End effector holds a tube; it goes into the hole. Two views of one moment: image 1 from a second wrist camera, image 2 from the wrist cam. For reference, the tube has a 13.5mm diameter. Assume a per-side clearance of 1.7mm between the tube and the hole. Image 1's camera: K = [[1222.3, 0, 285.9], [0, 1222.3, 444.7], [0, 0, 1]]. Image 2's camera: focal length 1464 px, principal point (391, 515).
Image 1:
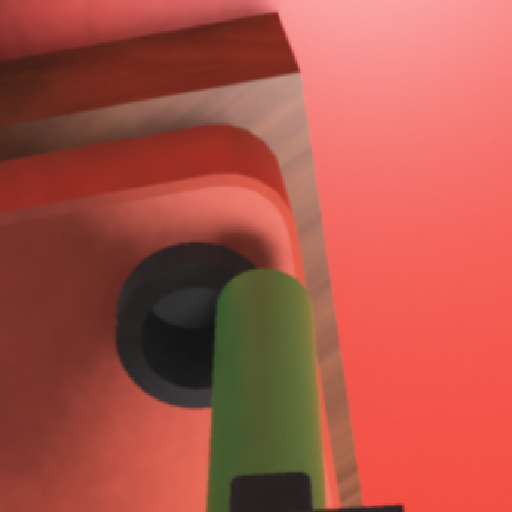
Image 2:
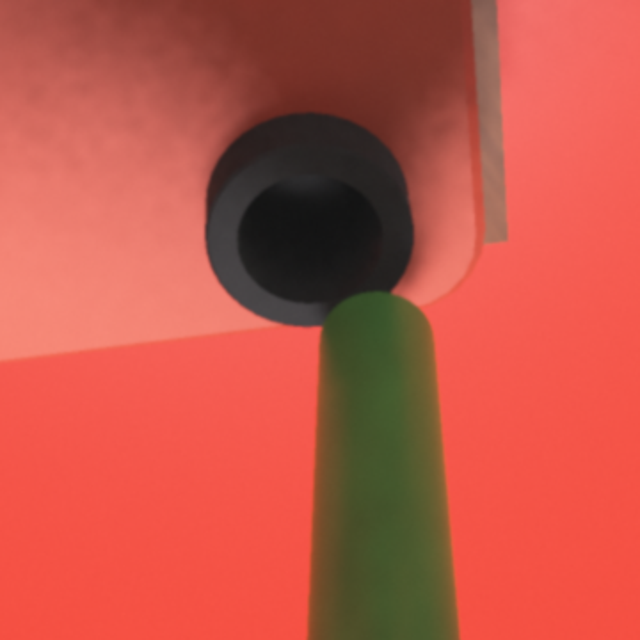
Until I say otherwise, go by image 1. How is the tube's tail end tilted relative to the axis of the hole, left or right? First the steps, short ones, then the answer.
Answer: Tip at (264, 311)
30 mm back along its center line: (266, 436)
If it were straight, that would be at (285, 422)
The difference has a component of 20.8 px left
At about 8.33 px/mm, that's 20.8 / 8.33 = 2.5 mm
Its tail end leans asin(2.5 / 30) = 5° that way, so its tip points right
Final answer: left
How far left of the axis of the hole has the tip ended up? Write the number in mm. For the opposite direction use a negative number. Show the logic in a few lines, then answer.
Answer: Tip at (264, 311), hole at (197, 339)
Gap along the axis ≈ 7.0 mm
Pushed straight in, it lands at (260, 289)
Its miss has a component of 68.9 px right
Scale that way ≈ 6.83 px/mm
Offset = 68.9 / 6.83 = 10.1 mm
Final answer: -10.1
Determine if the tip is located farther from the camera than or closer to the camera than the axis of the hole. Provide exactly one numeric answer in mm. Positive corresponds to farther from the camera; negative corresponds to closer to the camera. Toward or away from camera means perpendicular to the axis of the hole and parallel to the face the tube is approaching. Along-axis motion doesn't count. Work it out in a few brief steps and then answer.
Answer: Image 1: tip at (264, 311), hole at (197, 339)
Image 2: tip at (376, 343), hole at (310, 241)
Let g be the gap along the axis, d the offset away from image 1's camera, and s the offset to the right in image 1
s ≈ 10.1 mm
In image 1 it looks -3.3 mm out along the axis: 0.46 g + 0.88 d - 0.05 s = -3.3
In image 2 it looks 6.8 mm across the axis (right is positive): -1.0 d + 0.01 s = 6.8
Solving: g = 6.7 mm, d = -6.7 mm
Final answer: -6.7
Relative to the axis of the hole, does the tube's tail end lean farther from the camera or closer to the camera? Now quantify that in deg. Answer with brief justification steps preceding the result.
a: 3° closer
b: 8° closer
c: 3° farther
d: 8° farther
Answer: Tip at (264, 311)
30 mm back along its center line: (266, 436)
If it were straight, that would be at (285, 422)
The difference has a component of 12.2 px farther from the camera
At about 7.06 px/mm, that's 12.2 / 7.06 = 1.7 mm
Its tail end leans asin(1.7 / 30) = 3° that way, so its tip points closer to the camera
Final answer: c
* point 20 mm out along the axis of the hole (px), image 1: (203, 408)
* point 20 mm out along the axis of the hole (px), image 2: (317, 338)
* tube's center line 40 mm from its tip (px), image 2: (381, 554)
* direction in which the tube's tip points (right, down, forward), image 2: [-0.02, -0.59, 0.81]
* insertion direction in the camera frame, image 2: [-0.08, -0.65, 0.75]
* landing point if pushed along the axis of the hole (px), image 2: (372, 310)
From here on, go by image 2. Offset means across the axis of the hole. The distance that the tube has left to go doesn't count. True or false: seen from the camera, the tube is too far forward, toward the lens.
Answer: False
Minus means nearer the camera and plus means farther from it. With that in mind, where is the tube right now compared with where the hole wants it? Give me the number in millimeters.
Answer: +10.3 mm
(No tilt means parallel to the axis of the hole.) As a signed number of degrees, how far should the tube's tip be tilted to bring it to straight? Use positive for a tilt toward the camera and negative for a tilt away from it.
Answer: +5°
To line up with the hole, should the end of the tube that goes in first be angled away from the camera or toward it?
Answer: toward
